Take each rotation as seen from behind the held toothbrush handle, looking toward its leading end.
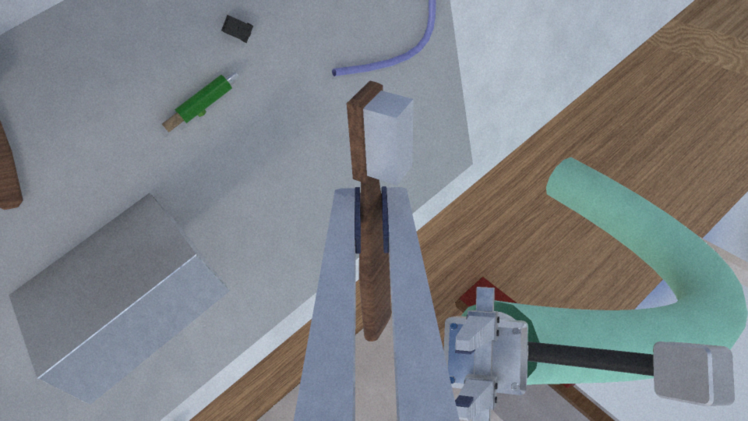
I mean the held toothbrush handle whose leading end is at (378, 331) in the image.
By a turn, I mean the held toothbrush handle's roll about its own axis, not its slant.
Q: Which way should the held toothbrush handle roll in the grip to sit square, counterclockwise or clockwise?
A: counterclockwise
